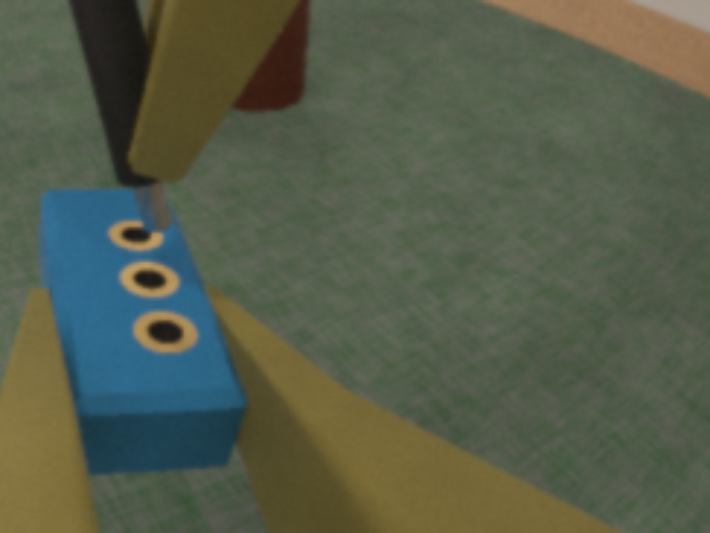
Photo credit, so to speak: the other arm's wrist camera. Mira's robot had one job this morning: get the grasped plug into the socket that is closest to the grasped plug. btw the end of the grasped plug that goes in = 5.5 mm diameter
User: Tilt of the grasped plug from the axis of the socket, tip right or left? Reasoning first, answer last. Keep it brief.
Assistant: Tip at (158, 227)
30 mm back along its center line: (119, 66)
If it were straight, that would be at (177, 63)
The difference has a component of 56.9 px left
At about 6.35 px/mm, that's 56.9 / 6.35 = 9.0 mm
Its tail end leans asin(9.0 / 30) = 17° that way, so its tip points right
Answer: Right
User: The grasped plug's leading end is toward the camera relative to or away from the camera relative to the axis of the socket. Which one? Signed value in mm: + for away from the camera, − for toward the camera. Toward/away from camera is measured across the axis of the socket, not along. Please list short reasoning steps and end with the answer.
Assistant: Tip at (158, 227), socket at (149, 279)
Gap along the axis ≈ 9.2 mm
Pushed straight in, it lands at (152, 270)
Its miss has a component of 9.3 px away from the camera
Scale that way ≈ 3.17 px/mm
Offset = 9.3 / 3.17 = 2.9 mm
Answer: 2.9
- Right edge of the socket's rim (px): (166, 281)
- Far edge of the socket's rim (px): (151, 269)
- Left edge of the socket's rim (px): (132, 276)
